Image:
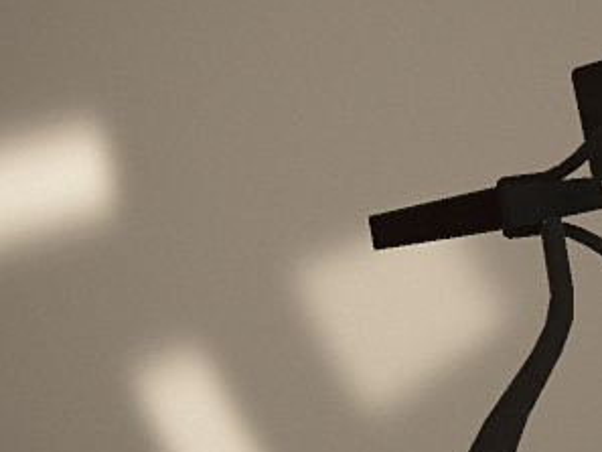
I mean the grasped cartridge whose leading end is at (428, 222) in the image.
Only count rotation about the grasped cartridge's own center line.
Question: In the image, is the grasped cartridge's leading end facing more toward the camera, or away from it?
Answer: toward
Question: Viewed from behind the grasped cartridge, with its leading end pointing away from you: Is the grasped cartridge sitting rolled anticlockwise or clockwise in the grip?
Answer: clockwise
